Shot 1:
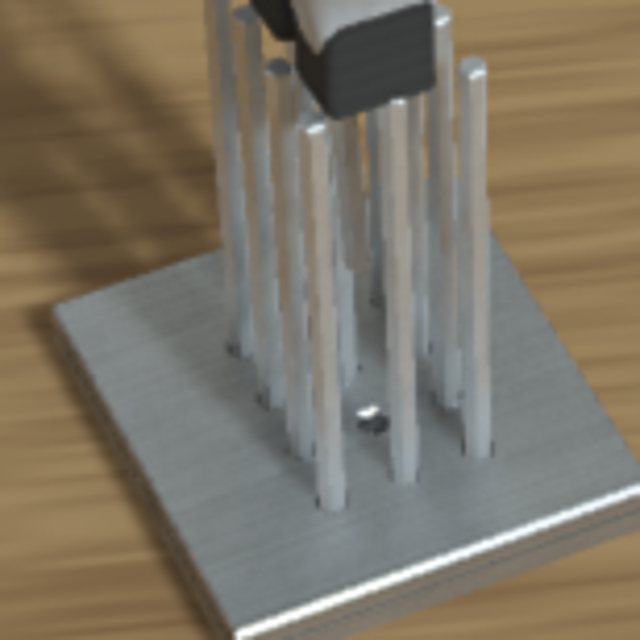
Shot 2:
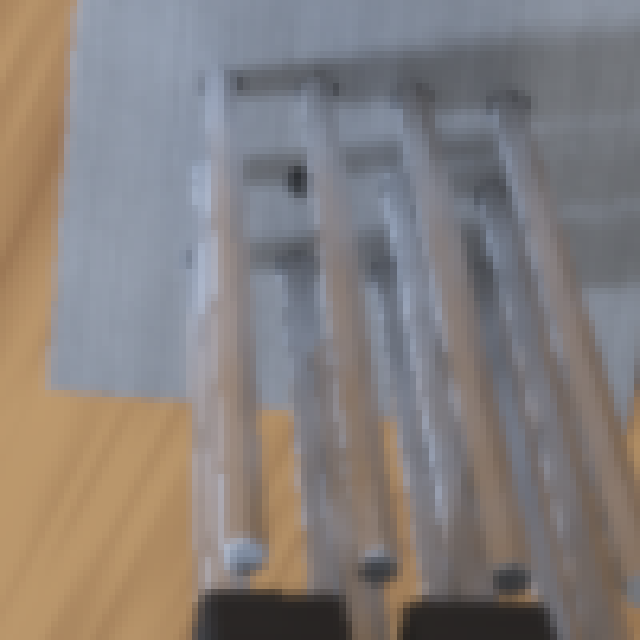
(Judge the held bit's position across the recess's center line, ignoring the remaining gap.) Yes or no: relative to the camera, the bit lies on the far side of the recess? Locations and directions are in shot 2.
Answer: No
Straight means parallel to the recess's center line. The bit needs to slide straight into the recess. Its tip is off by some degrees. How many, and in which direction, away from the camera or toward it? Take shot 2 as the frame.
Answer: 2 degrees, away from the camera.
